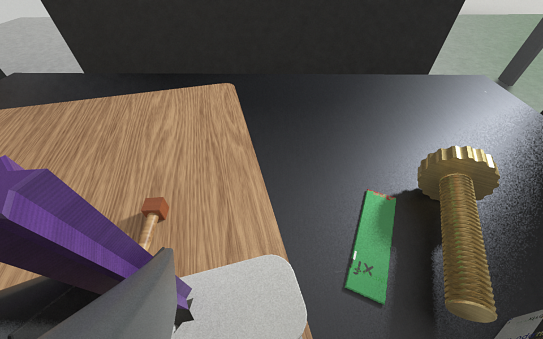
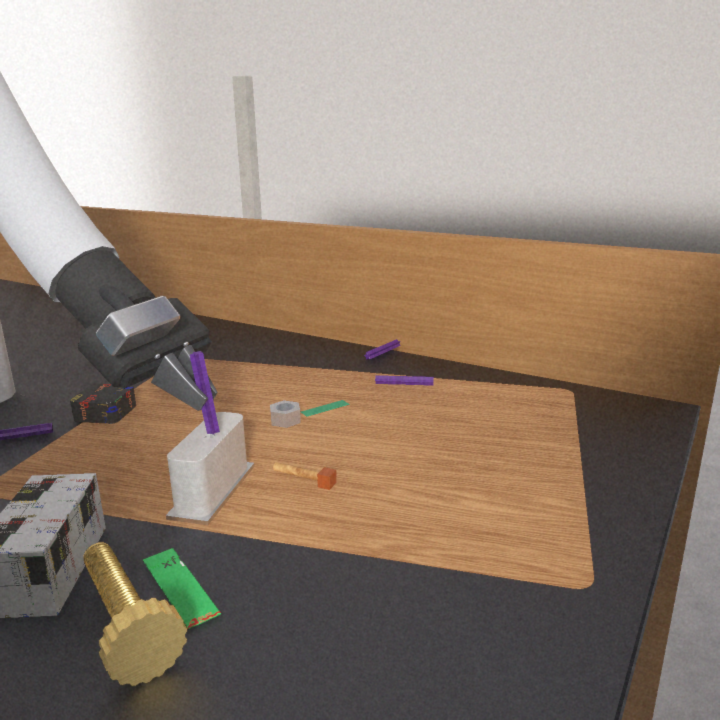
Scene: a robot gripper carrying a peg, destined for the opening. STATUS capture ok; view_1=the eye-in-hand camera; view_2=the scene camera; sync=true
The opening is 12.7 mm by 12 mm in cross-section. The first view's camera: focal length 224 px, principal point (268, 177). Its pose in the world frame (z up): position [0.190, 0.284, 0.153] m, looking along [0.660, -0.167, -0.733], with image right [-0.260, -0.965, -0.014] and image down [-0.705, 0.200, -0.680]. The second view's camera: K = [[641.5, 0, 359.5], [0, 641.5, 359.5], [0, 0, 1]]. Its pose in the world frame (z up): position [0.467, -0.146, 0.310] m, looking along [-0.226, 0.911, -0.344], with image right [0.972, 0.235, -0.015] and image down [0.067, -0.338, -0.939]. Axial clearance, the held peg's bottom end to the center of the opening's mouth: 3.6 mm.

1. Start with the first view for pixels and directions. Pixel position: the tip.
(177, 299)
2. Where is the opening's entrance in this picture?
(179, 312)
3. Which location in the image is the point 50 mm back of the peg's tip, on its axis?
(102, 256)
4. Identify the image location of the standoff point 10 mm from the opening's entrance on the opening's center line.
(170, 305)
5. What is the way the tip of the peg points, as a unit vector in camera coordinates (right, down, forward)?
[-0.02, 0.60, 0.80]
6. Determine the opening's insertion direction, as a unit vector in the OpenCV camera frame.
[0.01, 0.68, 0.73]
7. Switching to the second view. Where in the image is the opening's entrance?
(210, 435)
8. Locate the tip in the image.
(213, 432)
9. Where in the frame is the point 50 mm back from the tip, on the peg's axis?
(202, 379)
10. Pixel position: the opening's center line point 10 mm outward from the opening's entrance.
(209, 425)
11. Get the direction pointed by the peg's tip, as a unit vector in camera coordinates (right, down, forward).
[0.12, 0.94, 0.33]
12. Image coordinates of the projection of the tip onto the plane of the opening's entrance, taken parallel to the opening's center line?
(214, 436)
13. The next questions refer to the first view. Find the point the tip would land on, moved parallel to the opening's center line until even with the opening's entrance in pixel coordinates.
(180, 301)
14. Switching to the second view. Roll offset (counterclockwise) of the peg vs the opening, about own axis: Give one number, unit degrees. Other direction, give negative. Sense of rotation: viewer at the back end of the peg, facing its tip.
-15
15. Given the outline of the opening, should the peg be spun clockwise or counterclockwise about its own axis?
counterclockwise
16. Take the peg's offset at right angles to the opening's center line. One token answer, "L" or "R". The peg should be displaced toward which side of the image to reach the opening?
L
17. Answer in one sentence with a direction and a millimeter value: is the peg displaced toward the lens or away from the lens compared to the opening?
It is displaced 2.3 mm toward the lens.
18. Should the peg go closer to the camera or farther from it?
Farther
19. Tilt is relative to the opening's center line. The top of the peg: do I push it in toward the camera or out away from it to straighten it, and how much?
In toward the camera, 3 degrees
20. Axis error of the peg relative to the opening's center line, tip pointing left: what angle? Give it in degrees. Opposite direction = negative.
-6
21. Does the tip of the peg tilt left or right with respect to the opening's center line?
right
